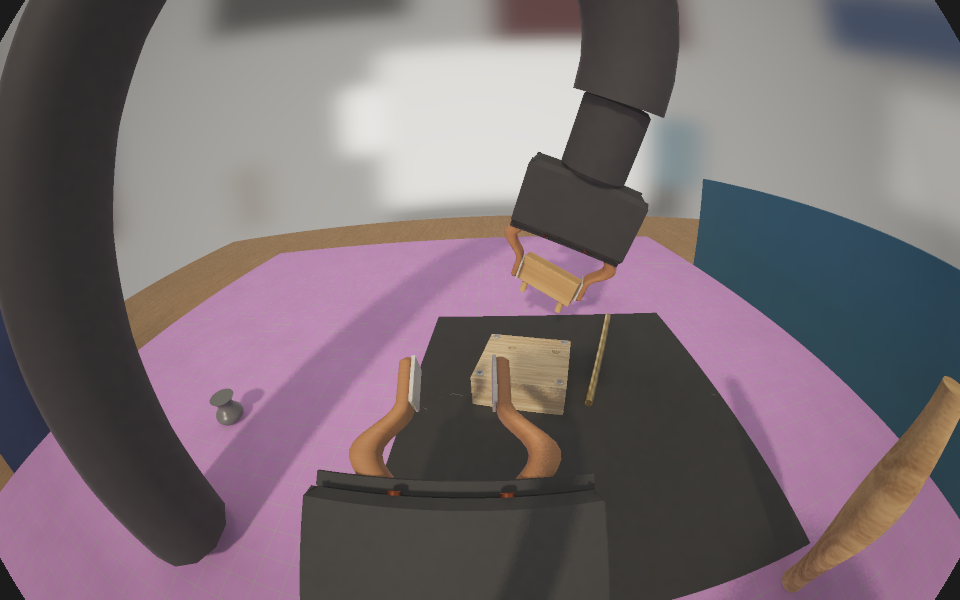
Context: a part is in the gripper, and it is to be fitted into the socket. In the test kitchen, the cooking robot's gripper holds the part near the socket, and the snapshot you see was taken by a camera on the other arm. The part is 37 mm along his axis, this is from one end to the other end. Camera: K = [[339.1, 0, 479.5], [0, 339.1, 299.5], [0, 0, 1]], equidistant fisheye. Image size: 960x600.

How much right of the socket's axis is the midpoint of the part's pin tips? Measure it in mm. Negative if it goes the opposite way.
+3.3
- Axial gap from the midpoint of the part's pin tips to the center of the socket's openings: 26.8 mm
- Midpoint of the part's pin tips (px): [539, 300]
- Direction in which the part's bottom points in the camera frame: [-0.24, 0.76, 0.60]
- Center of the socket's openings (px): [534, 349]
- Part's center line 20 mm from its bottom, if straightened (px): [539, 280]
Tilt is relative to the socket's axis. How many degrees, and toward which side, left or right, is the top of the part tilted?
18 degrees, right
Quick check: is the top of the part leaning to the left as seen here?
No.
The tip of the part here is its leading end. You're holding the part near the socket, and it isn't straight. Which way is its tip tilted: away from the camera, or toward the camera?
away
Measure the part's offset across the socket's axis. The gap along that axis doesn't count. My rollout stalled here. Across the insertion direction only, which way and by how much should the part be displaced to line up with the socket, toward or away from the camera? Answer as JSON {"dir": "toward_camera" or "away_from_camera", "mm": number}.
{"dir": "toward_camera", "mm": 40.3}
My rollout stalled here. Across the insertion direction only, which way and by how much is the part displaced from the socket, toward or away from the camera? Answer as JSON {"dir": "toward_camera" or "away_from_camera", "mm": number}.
{"dir": "away_from_camera", "mm": 40.3}
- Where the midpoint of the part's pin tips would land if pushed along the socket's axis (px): [538, 326]
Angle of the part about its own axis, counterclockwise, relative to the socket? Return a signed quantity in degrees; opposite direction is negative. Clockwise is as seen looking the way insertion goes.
-17
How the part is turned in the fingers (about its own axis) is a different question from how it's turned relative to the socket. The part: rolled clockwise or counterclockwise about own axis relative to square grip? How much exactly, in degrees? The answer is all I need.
Clockwise, 17°
